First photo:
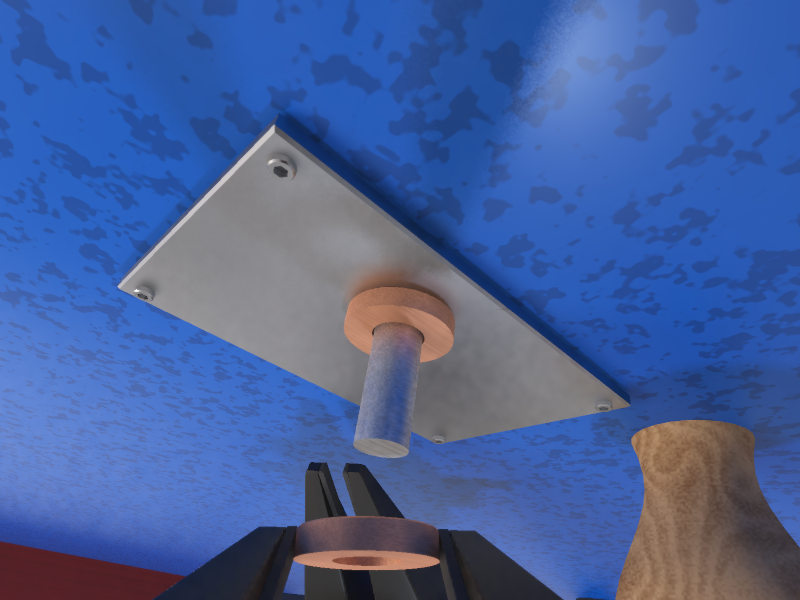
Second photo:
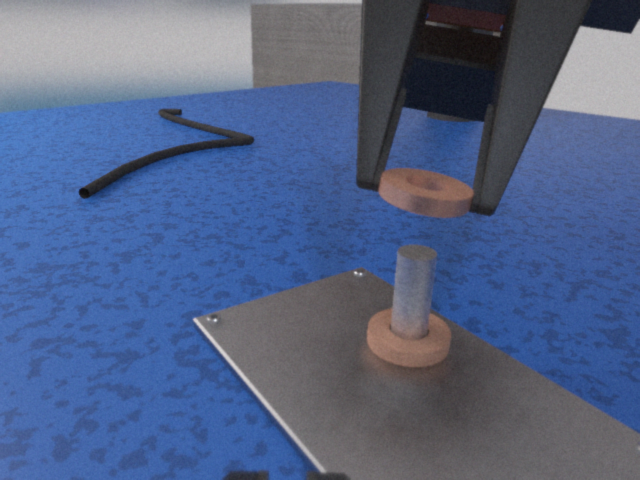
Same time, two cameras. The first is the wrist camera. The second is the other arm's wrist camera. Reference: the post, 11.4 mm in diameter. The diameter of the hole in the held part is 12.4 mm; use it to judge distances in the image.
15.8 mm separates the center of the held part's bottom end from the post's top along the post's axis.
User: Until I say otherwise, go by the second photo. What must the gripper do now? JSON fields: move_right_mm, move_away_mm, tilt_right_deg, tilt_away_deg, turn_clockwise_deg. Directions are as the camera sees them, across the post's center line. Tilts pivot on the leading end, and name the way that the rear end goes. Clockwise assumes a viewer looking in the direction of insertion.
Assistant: {"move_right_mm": -0.1, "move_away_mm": -1.6, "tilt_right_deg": -7, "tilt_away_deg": 0, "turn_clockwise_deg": 0}
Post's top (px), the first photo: (380, 448)
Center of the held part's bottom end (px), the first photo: (368, 530)
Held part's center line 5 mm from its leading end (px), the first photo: (366, 560)
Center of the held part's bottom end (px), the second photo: (423, 199)
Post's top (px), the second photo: (417, 252)
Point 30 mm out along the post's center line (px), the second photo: (428, 152)
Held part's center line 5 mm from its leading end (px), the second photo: (427, 183)
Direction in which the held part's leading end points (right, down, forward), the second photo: [-0.14, 0.90, 0.42]
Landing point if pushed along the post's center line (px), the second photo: (417, 250)
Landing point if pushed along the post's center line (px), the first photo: (381, 446)

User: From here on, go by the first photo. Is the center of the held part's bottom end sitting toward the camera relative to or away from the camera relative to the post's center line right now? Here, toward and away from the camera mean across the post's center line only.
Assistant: Toward

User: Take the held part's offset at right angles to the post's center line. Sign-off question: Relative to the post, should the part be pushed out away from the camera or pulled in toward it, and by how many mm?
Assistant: Out away from the camera, 2 mm
